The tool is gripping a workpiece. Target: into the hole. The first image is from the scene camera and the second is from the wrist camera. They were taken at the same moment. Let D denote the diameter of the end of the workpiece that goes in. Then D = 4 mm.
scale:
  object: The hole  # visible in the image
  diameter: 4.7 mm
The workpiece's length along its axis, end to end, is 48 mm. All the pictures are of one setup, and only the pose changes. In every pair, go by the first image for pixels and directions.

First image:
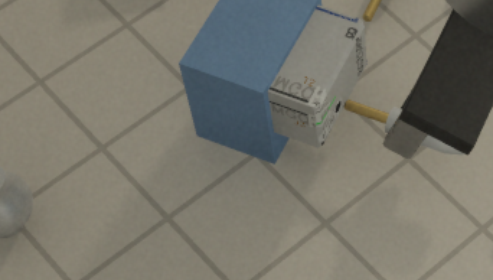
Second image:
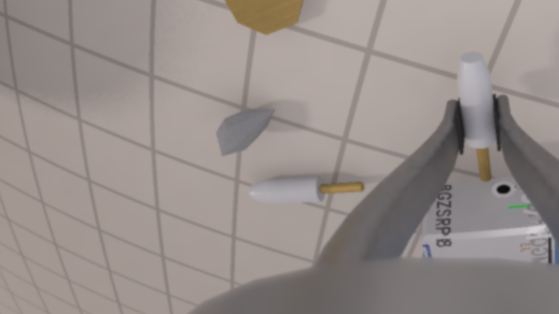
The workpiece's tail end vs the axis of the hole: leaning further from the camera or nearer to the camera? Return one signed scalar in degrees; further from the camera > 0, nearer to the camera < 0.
0
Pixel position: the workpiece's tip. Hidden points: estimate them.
(345, 104)
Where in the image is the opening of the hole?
(338, 107)

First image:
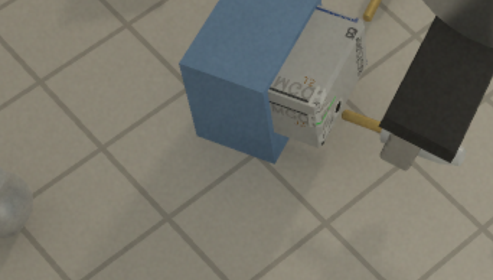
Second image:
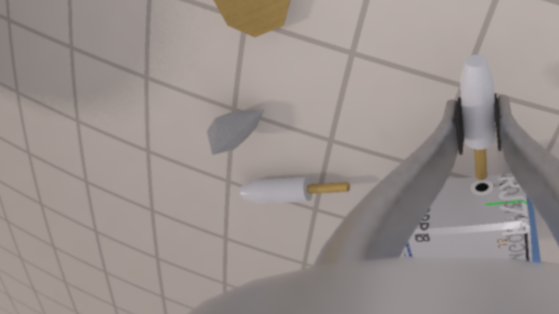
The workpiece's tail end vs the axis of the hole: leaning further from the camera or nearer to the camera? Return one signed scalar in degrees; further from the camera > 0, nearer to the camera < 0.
-7
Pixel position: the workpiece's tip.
(343, 113)
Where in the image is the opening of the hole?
(338, 107)

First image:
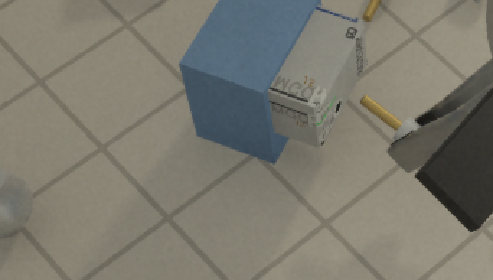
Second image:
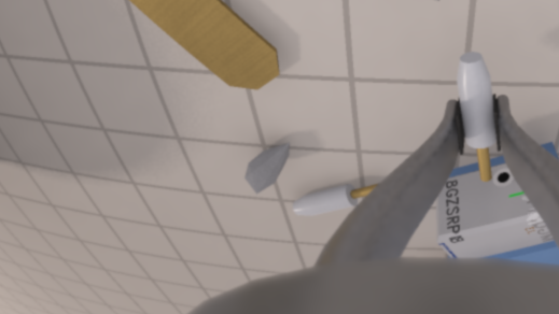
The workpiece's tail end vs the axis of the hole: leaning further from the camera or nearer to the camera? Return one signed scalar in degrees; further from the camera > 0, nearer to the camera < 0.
3
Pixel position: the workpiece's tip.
(362, 98)
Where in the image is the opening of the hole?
(338, 107)

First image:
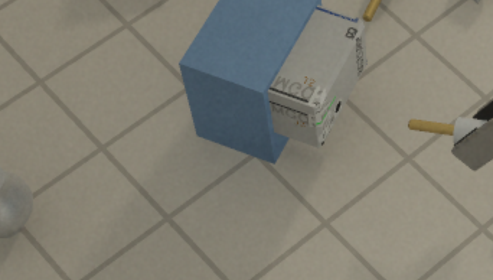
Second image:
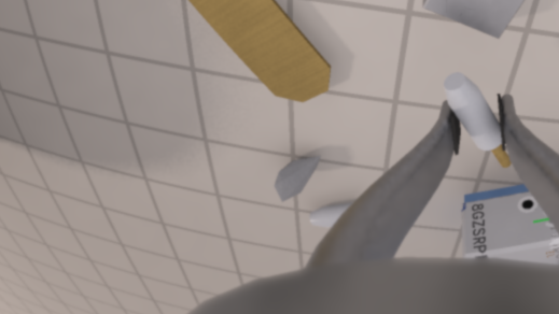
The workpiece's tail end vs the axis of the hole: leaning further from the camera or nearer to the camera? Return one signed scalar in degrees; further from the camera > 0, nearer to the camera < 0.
-3
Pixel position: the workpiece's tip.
(409, 124)
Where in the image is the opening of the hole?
(338, 107)
